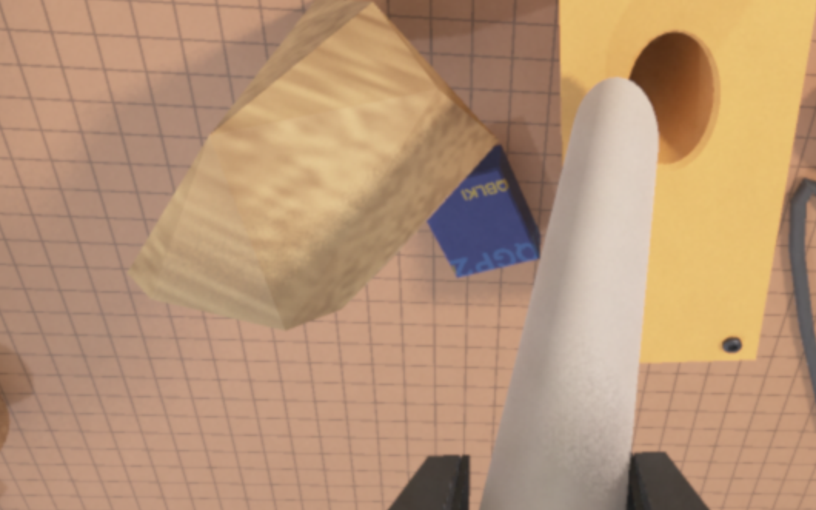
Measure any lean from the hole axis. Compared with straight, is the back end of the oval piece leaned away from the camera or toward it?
Toward the camera
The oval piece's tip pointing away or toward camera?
away
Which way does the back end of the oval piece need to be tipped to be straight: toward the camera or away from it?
The back end needs to be tipped away from the camera.
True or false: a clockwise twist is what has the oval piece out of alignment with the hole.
True
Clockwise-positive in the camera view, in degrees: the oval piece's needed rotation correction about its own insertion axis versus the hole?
-2°
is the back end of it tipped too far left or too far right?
left
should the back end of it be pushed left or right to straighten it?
right
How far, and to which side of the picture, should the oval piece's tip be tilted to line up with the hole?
10° to the left
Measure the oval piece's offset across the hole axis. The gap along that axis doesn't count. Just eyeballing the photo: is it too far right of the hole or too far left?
It's too far left.
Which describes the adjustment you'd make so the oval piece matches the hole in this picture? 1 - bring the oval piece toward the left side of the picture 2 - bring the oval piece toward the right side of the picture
2
